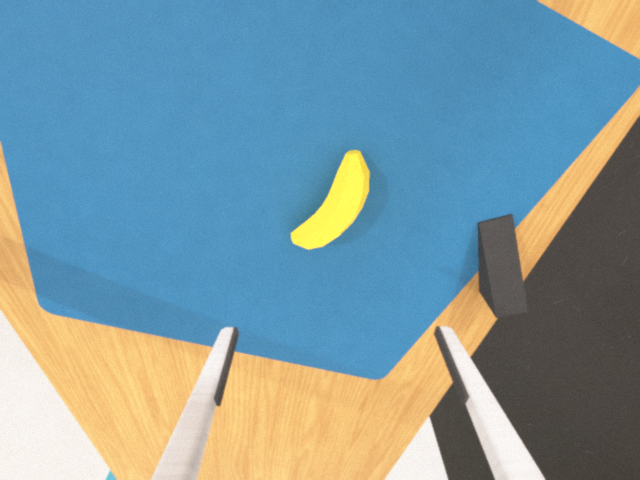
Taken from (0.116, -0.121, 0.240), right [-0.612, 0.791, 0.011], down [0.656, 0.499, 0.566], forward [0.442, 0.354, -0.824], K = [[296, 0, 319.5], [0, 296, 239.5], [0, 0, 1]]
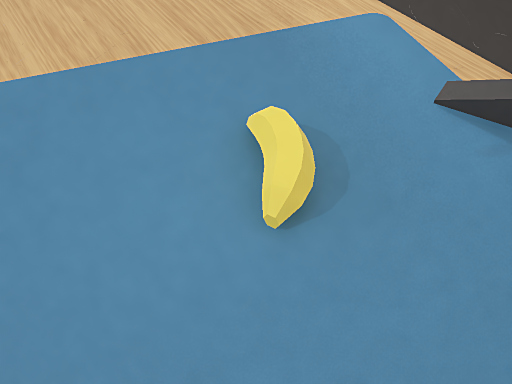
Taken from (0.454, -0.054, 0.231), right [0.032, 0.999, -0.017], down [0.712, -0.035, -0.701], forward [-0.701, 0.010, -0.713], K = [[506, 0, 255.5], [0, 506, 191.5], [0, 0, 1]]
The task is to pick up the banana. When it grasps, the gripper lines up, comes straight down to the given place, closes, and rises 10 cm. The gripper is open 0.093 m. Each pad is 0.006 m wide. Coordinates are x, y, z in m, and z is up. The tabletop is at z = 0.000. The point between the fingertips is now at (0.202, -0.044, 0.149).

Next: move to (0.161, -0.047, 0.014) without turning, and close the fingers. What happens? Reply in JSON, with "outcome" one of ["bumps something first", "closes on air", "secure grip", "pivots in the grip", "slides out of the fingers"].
{"outcome": "slides out of the fingers"}

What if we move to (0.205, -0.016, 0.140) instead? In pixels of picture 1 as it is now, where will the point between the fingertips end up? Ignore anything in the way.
(371, 339)

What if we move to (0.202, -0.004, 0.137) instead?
(391, 341)

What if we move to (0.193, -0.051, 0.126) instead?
(333, 280)

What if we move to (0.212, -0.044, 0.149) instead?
(323, 341)

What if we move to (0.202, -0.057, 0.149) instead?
(314, 318)

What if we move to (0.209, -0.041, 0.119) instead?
(329, 296)

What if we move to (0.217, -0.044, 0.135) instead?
(317, 323)
